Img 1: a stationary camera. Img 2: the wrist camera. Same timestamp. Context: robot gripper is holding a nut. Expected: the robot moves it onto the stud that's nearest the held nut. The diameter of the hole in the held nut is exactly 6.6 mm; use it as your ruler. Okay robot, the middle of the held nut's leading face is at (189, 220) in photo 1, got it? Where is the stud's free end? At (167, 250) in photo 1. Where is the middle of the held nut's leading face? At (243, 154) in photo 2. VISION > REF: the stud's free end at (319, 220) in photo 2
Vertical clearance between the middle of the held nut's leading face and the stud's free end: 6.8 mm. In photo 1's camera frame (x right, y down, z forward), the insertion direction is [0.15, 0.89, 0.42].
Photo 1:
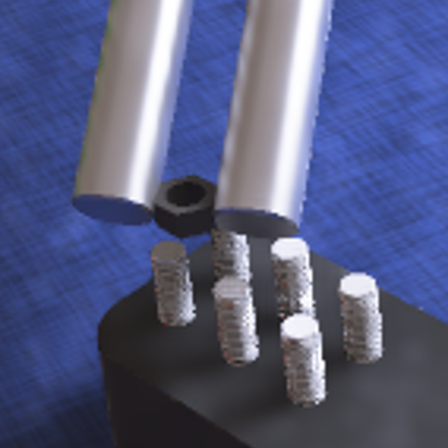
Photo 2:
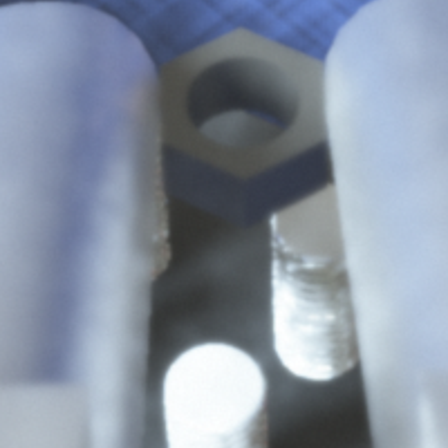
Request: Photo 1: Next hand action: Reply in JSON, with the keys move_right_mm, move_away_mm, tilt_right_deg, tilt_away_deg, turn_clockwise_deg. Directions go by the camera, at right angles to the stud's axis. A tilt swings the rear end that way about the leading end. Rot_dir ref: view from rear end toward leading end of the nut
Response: {"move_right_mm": -4.2, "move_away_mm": 1.6, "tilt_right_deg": 1, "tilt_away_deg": -1, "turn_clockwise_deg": 0}
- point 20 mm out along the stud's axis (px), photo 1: (153, 150)
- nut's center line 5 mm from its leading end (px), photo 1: (185, 194)
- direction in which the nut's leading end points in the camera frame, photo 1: [0.17, 0.90, 0.41]
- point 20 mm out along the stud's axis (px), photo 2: (317, 8)
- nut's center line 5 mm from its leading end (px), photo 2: (242, 102)
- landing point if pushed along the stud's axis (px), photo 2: (246, 221)
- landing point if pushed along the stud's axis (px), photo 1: (194, 253)
